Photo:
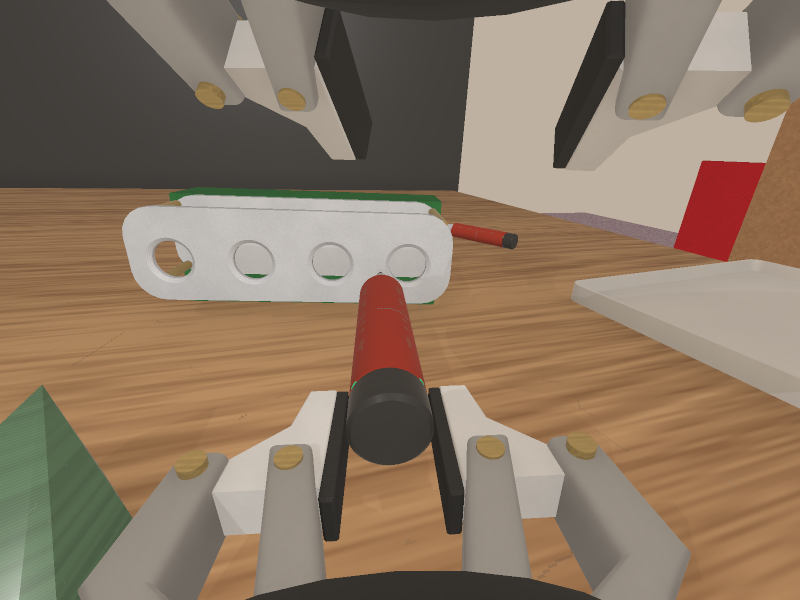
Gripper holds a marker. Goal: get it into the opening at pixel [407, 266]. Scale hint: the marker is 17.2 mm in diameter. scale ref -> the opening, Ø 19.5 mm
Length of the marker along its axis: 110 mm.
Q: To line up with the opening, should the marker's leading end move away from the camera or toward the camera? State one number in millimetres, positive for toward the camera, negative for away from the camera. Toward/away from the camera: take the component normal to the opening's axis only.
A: -3.1
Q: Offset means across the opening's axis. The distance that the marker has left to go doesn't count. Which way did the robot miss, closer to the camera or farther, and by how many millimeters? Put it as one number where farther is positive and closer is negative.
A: -3.1 mm
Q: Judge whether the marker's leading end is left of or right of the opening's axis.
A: Left
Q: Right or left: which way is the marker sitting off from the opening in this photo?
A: left
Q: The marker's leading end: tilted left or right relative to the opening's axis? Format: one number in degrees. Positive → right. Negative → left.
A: -1
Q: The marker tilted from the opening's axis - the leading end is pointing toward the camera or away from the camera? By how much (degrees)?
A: Away, 2 degrees
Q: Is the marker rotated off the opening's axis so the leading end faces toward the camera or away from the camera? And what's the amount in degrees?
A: Away, 2 degrees
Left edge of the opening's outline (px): [389, 268]
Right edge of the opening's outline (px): [426, 264]
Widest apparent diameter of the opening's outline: 38 px
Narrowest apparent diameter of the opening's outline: 36 px
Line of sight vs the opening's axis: 18 degrees
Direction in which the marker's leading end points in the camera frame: [-0.07, -0.35, 0.94]
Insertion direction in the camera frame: [-0.05, -0.38, 0.92]
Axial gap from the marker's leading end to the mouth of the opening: 16.7 mm
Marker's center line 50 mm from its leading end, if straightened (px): [380, 319]
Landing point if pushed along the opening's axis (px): [380, 263]
